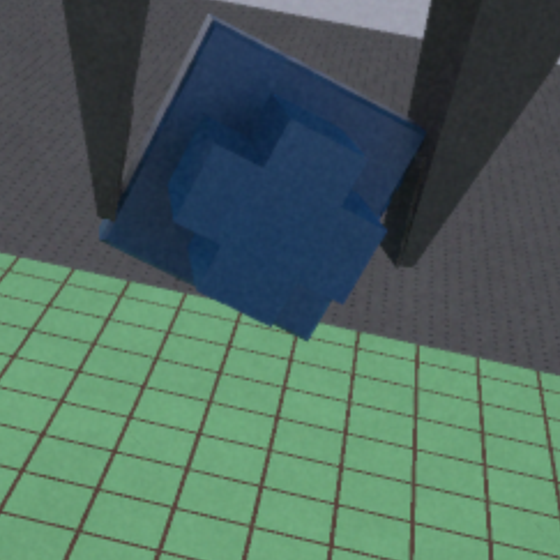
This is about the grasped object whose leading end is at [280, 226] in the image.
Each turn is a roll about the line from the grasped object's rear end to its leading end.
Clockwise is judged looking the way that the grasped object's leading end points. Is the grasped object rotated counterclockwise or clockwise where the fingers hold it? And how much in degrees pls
17 degrees counterclockwise

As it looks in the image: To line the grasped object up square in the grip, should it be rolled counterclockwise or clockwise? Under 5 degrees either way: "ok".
counterclockwise

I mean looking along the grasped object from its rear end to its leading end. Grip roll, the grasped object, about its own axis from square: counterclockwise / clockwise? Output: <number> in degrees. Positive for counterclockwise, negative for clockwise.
17

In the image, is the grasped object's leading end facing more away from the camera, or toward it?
toward

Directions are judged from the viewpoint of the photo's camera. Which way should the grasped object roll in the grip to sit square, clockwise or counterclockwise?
counterclockwise
